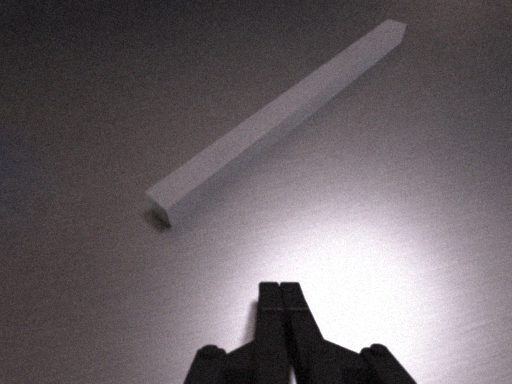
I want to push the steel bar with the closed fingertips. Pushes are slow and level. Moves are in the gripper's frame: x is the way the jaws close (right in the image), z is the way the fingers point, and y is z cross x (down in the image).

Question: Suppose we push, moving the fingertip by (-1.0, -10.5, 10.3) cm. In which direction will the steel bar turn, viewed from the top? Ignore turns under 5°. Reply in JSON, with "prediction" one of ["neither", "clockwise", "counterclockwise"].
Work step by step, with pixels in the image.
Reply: The push goes from (279, 300) to (253, 88).
In the image, it goes mostly up.
The center of mass is at (306, 97).
The push's line passes left of the center of mass.
Pushing up, left of the center of mass, turns it clockwise.
Answer: {"prediction": "clockwise"}

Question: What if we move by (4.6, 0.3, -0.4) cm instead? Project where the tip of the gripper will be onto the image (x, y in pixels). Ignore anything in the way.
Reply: (393, 310)
